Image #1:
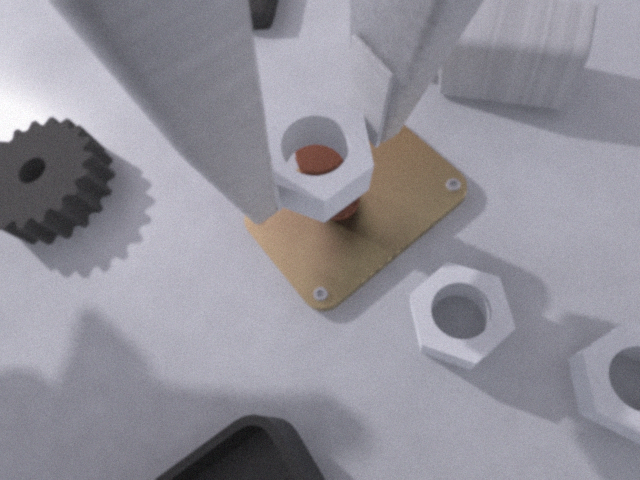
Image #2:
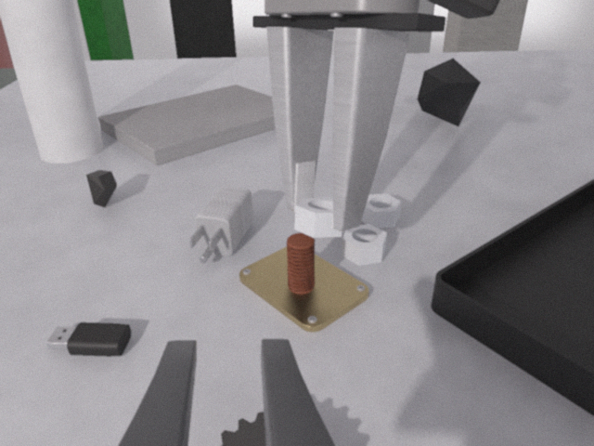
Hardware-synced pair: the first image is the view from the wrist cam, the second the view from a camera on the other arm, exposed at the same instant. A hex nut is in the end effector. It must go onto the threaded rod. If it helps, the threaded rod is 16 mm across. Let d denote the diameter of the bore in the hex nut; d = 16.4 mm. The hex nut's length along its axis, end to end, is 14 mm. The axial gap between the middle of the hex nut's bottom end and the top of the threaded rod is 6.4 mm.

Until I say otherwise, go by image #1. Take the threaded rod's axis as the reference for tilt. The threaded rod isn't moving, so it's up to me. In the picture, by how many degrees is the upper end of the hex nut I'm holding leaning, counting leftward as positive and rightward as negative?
-9°

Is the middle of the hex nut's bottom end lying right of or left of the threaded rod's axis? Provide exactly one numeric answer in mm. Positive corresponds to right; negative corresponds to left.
-3.3

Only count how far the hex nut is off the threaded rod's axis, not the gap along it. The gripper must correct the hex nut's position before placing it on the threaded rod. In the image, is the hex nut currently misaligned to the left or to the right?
To the left

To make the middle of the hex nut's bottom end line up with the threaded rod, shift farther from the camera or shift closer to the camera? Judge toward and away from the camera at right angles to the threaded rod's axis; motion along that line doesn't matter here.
farther

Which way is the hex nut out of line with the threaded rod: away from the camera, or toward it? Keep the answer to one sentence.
It is out of line toward the camera.

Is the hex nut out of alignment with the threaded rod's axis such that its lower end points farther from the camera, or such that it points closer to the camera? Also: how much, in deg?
farther, 7 deg

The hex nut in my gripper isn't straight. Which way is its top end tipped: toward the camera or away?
Toward the camera.

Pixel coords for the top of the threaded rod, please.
[320, 149]

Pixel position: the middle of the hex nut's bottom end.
[315, 171]

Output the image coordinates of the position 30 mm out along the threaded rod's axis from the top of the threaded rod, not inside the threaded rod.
[295, 75]

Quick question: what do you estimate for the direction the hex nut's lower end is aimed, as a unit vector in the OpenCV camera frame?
[0.01, 0.32, 0.95]

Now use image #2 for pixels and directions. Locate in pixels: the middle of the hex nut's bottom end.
[321, 228]

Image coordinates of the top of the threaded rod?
[300, 239]

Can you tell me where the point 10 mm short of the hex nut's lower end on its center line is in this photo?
[322, 211]

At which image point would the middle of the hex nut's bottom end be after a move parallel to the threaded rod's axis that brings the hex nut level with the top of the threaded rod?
[321, 238]

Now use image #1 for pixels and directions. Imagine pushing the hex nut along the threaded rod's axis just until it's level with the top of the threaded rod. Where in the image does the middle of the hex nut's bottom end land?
[320, 183]

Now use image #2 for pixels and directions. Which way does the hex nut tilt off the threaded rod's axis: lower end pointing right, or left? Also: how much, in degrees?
left, 3 deg

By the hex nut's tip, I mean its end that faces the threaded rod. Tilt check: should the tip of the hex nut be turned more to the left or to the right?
right
